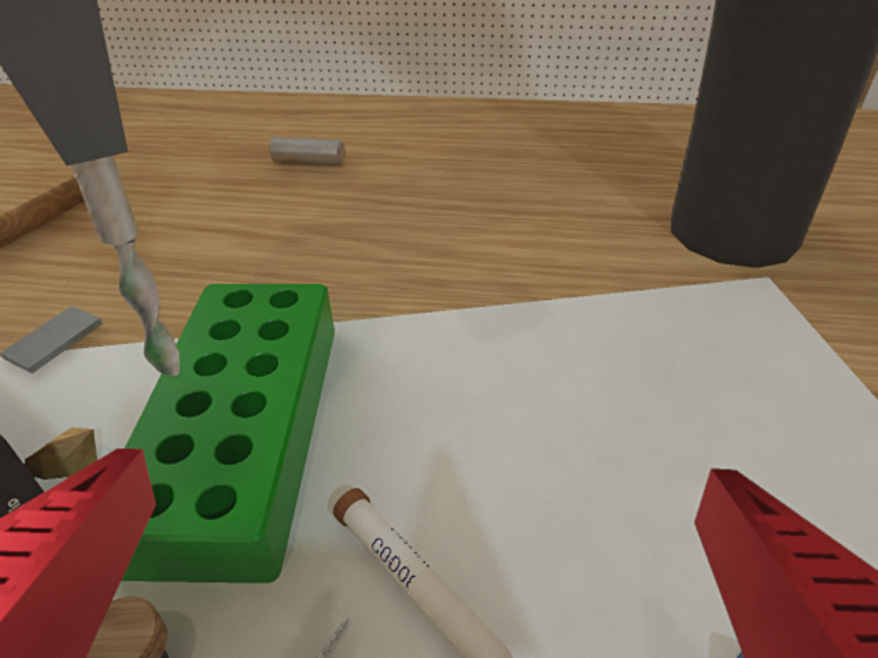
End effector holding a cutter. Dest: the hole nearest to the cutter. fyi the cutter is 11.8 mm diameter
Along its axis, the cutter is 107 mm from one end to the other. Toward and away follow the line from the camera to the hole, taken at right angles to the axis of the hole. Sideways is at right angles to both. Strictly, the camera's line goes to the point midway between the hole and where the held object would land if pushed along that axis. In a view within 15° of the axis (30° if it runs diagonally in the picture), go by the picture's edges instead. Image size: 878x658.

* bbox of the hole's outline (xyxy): [176, 390, 211, 416]
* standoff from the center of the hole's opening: 22 mm
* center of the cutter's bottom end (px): (167, 369)
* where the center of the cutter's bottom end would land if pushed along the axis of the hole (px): (183, 407)
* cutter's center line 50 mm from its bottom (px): (128, 260)

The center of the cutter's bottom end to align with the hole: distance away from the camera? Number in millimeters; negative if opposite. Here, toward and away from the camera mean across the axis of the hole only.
0

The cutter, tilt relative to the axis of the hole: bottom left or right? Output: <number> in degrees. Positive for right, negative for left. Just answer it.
-2

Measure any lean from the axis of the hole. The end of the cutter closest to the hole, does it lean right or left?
It leans left.
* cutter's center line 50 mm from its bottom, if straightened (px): (121, 261)
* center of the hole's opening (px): (193, 403)
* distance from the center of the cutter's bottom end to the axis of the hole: 4 mm
